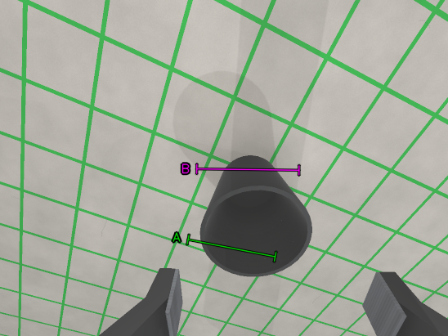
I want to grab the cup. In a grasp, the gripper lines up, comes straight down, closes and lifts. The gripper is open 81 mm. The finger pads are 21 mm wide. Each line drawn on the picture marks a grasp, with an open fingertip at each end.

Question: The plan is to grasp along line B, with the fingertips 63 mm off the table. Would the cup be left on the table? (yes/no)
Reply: yes
